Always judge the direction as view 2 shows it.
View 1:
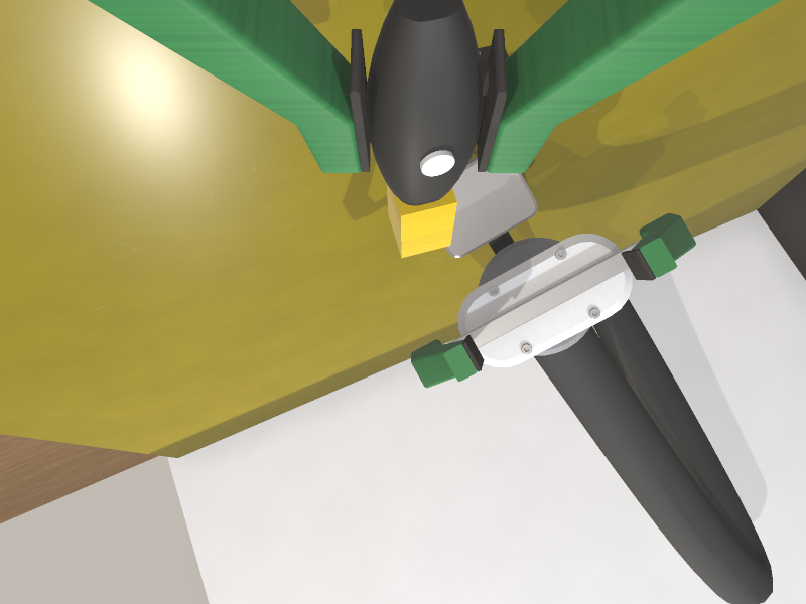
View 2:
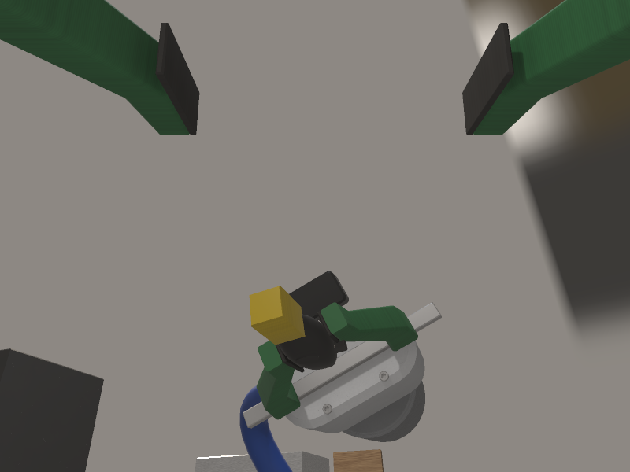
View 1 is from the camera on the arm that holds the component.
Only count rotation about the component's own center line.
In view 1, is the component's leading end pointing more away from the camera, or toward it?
away
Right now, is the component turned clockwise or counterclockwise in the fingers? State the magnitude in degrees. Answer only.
16° clockwise
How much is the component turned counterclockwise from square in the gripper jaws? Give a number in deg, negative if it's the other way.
-16
